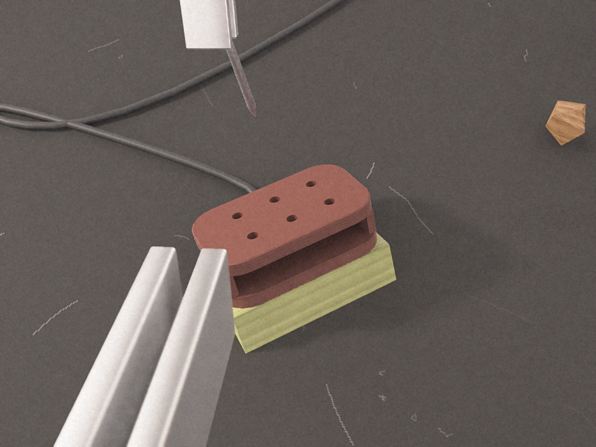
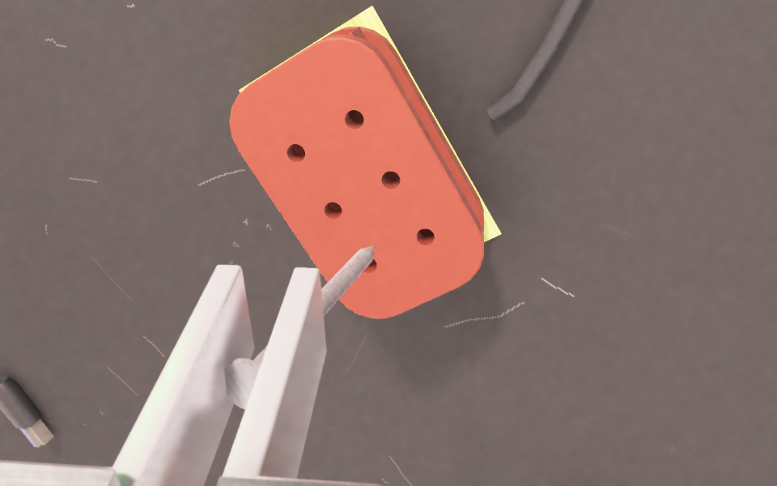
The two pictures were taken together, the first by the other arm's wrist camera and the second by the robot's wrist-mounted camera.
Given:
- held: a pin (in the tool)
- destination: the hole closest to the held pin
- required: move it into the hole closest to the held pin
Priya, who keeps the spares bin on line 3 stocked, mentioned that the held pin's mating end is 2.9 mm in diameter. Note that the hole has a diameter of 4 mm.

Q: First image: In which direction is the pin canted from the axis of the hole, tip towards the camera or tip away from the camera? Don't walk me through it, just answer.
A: away
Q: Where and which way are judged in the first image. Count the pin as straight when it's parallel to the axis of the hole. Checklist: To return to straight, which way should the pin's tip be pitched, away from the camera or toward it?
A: The tip should be pitched 10° toward the camera.
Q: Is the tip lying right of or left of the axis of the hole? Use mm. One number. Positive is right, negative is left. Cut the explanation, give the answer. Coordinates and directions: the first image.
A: 0.9
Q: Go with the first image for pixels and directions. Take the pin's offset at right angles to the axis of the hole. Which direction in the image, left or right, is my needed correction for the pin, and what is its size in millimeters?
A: Left, 0.9 mm
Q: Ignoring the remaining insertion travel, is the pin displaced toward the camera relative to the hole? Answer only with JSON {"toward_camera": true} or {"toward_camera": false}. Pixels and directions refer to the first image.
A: {"toward_camera": false}
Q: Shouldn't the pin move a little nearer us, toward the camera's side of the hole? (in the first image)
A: Yes
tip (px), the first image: (255, 117)
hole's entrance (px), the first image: (274, 199)
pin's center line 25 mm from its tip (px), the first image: (233, 55)
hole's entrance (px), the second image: (390, 180)
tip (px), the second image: (373, 246)
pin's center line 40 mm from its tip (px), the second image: (259, 371)
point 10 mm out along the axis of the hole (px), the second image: (384, 196)
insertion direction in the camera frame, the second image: [0.14, -0.40, 0.90]
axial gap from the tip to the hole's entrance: 33.4 mm
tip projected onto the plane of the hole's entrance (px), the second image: (396, 183)
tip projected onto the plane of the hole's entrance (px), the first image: (276, 197)
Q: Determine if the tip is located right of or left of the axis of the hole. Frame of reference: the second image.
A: right
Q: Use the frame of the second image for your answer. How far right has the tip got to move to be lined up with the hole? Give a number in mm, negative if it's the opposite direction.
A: -1.4
